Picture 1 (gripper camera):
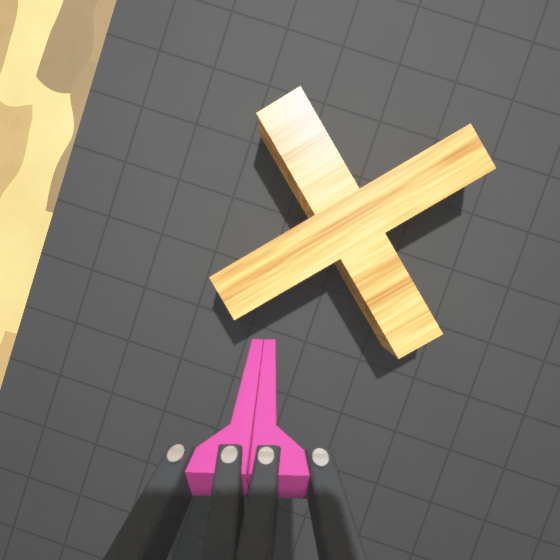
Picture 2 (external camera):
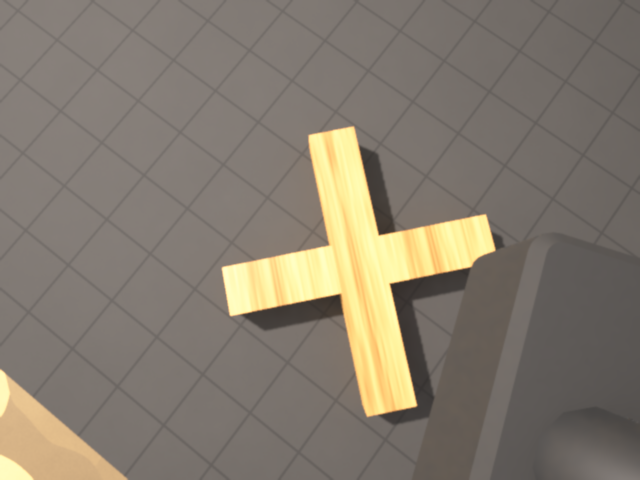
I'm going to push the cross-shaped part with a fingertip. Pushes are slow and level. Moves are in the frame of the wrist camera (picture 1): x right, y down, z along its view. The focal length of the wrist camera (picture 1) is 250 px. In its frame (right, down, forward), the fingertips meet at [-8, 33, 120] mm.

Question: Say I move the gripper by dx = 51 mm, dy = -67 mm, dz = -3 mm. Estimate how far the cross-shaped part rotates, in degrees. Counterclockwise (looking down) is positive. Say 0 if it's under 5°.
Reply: 8
